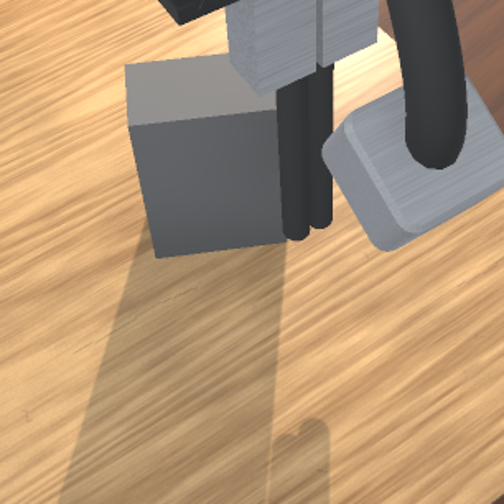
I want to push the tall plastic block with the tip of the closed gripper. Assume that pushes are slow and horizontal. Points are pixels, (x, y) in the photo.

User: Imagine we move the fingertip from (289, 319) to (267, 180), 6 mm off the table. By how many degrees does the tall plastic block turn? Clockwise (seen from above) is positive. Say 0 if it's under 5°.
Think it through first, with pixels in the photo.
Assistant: In the photo, it goes mostly up.
The center of mass is at (210, 158). Projected to the push's height, it's at (217, 211).
The push's line passes right of the center of mass.
Pushing up, right of the center of mass, turns it counterclockwise.
Answer: -50
